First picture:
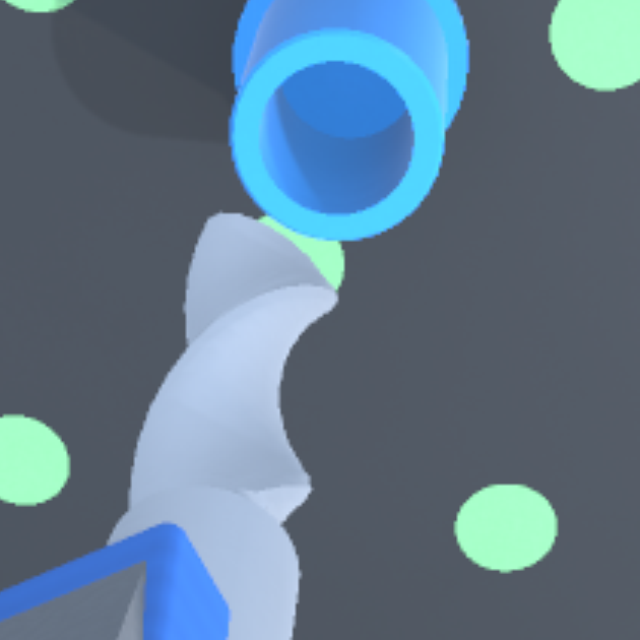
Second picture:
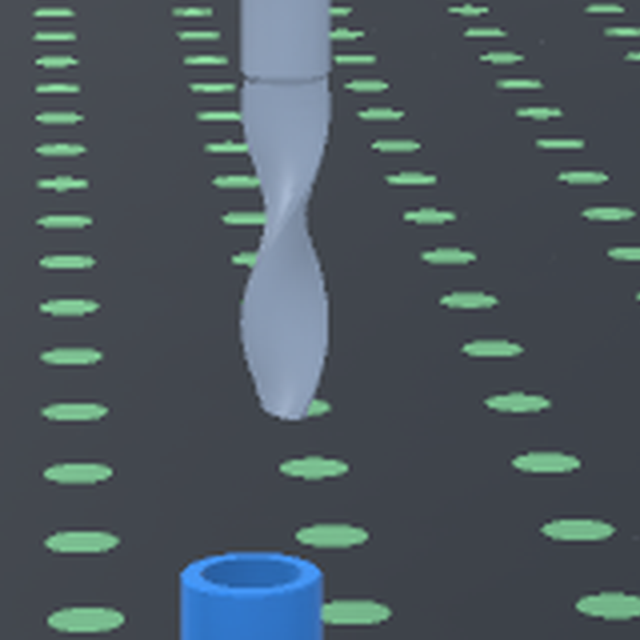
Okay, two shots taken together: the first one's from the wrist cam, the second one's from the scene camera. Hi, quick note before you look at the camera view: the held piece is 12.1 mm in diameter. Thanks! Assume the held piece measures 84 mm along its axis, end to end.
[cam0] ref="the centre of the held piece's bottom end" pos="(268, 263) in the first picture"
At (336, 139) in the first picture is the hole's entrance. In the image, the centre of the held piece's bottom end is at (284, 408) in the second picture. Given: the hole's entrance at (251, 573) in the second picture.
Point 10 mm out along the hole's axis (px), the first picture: (329, 179)
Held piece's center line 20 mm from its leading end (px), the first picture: (244, 372)
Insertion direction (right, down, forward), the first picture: [0.08, -0.59, 0.80]
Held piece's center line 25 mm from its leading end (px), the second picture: (285, 231)
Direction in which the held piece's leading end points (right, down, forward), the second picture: [-0.01, 0.98, 0.18]
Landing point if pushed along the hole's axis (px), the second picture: (284, 574)
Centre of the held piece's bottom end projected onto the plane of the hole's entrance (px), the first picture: (291, 160)

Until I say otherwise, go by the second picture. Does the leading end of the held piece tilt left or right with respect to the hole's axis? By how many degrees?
0 degrees

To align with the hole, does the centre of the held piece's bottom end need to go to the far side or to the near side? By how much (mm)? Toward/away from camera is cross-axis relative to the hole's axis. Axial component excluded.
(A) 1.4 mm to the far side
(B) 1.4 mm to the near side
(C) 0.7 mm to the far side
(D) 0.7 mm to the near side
C

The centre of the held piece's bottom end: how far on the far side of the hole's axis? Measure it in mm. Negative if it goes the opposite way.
-0.7
